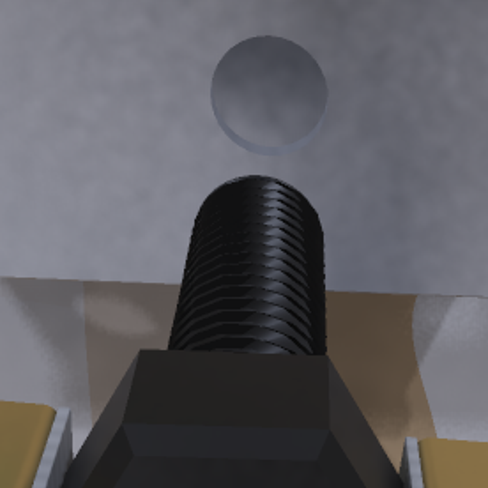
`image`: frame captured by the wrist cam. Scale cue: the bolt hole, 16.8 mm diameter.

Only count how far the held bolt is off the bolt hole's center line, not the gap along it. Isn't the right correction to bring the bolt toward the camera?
Yes

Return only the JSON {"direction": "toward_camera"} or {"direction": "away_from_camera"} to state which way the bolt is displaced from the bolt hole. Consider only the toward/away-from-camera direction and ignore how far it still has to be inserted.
{"direction": "away_from_camera"}
